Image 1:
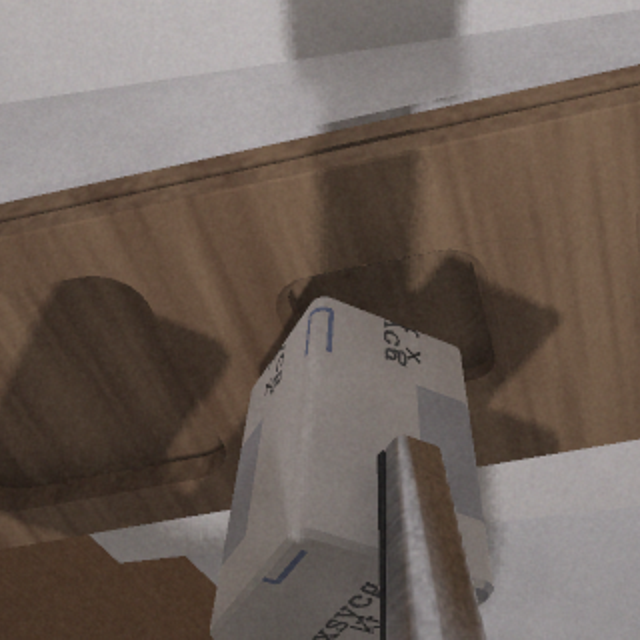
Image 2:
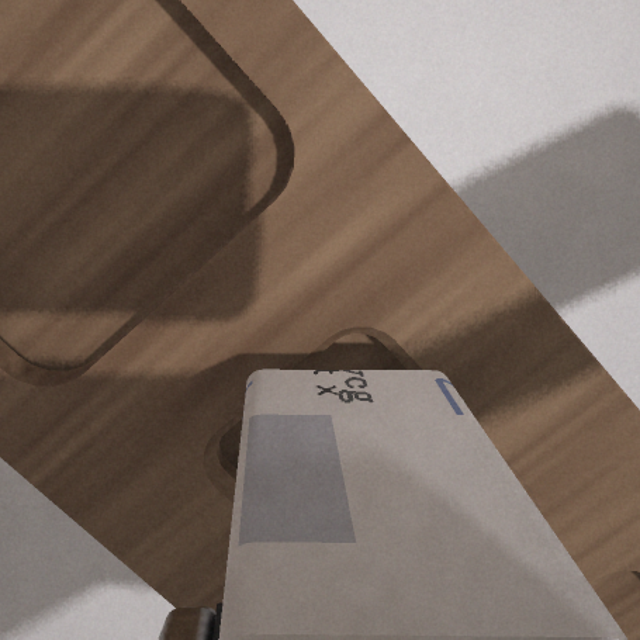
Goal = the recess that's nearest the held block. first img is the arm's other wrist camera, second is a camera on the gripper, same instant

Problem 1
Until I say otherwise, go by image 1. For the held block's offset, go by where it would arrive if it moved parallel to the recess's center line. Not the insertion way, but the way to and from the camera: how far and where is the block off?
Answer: 1 mm too close to the camera
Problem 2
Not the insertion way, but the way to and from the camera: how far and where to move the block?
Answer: 1 mm farther from the camera
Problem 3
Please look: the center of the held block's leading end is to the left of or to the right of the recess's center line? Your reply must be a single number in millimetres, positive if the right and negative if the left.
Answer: -7
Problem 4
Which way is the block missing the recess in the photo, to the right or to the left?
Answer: It's missing it to the left.
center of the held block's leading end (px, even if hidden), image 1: x=354, y=370
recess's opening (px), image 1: x=395, y=340
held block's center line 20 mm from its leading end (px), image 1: x=351, y=492
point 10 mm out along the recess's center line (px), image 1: x=398, y=389
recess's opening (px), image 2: x=351, y=464
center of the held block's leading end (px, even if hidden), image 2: x=344, y=456
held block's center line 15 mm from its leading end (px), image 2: x=364, y=551
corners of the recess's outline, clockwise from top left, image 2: x=202, y=459, x=363, y=325, x=499, y=470, x=340, y=588
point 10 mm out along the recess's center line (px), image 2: x=363, y=516
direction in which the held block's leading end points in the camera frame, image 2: [0.01, -0.19, 0.98]
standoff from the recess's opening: 7 mm
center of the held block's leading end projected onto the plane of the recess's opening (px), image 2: x=337, y=424
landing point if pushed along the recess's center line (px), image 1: x=354, y=335
